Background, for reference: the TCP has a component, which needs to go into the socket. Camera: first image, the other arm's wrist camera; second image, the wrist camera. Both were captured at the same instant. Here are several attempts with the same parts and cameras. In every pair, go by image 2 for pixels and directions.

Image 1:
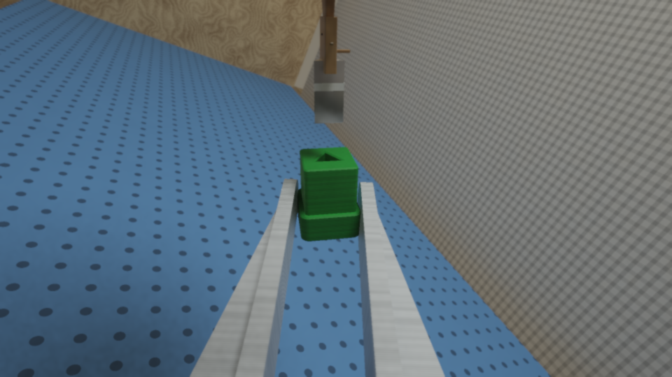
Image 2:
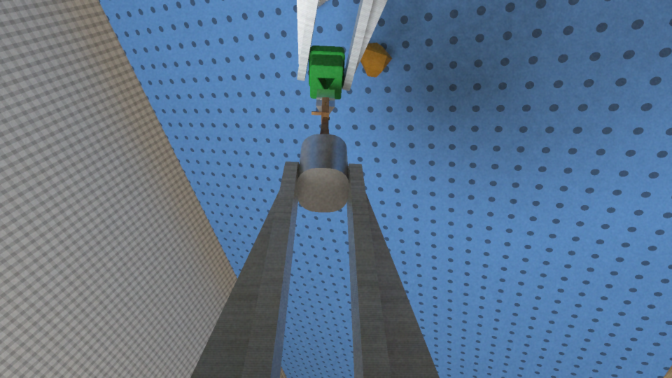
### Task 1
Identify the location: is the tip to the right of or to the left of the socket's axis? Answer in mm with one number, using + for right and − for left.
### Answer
0.0
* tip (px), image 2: (325, 93)
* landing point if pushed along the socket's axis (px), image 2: (326, 83)

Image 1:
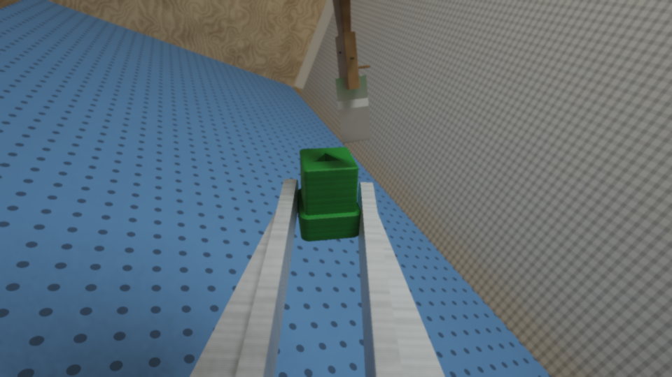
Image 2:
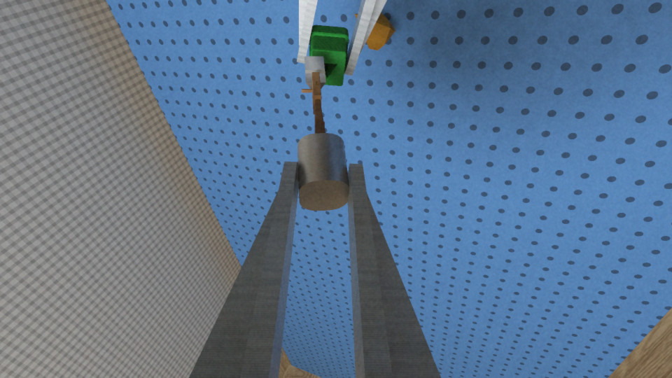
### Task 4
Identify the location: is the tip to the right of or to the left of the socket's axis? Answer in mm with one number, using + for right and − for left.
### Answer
-6.6
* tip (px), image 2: (313, 60)
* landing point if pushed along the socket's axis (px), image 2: (314, 52)

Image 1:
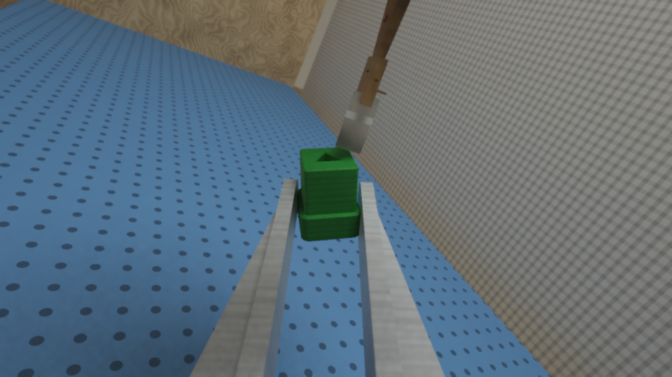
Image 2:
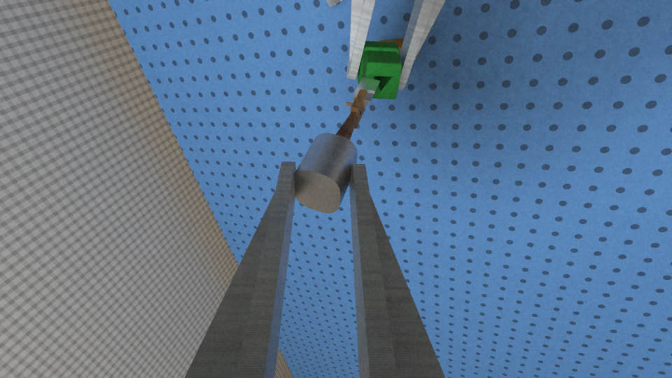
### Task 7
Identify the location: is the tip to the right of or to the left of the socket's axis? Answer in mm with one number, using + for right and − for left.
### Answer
-5.1
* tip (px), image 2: (371, 83)
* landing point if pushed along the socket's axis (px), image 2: (370, 80)

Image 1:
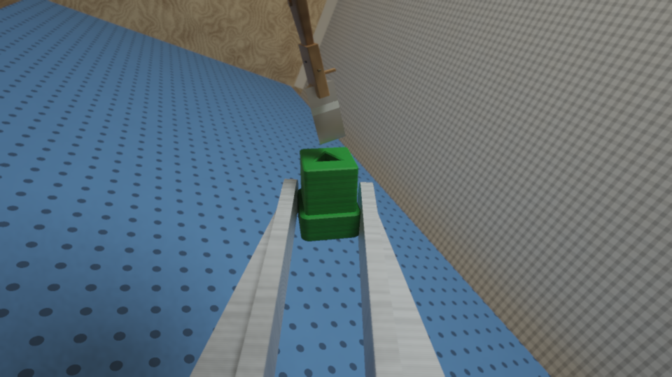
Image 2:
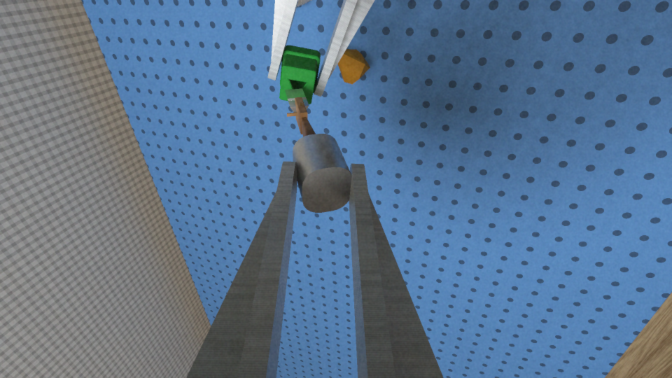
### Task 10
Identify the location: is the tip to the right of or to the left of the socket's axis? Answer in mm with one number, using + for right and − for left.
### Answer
-1.0
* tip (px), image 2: (293, 93)
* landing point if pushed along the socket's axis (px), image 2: (294, 88)

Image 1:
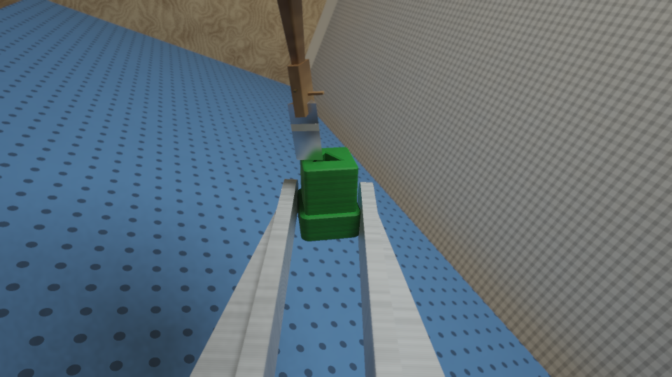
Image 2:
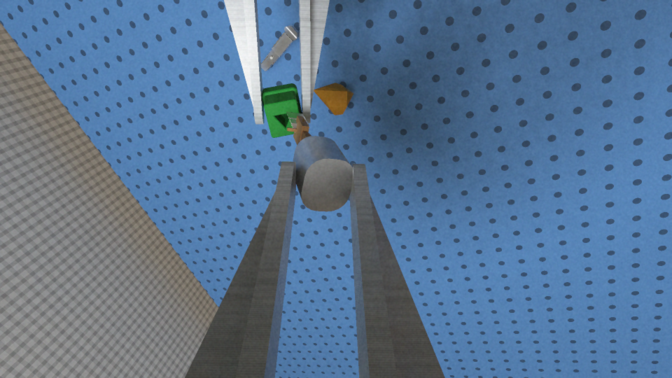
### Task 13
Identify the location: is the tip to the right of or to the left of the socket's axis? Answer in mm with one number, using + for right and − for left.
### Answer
4.9
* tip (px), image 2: (293, 117)
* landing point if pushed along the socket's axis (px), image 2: (293, 116)
